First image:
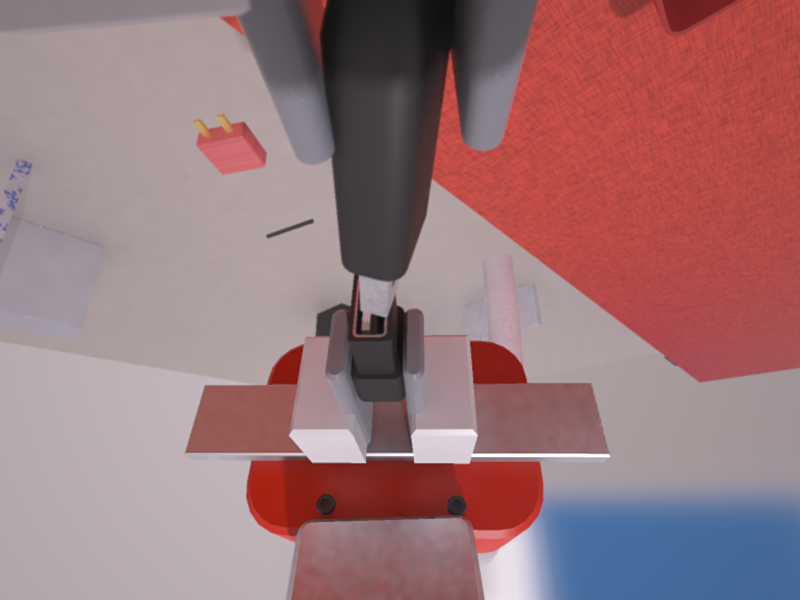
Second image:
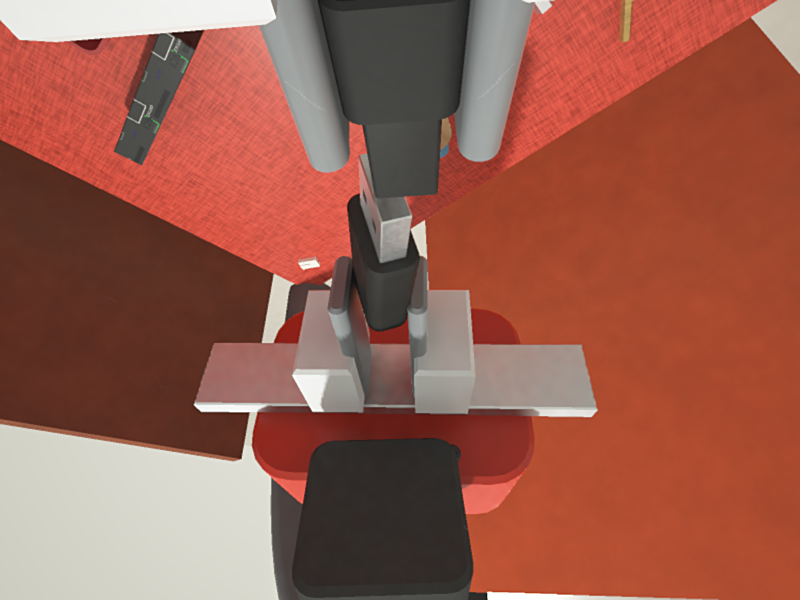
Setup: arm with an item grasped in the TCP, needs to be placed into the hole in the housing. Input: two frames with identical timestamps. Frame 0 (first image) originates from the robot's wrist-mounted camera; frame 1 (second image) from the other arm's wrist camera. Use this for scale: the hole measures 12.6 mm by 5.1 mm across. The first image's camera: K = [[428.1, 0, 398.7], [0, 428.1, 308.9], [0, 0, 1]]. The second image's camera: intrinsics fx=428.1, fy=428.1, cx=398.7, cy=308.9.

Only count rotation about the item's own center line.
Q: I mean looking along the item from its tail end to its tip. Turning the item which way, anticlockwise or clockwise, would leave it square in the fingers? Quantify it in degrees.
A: 18.4 deg anticlockwise
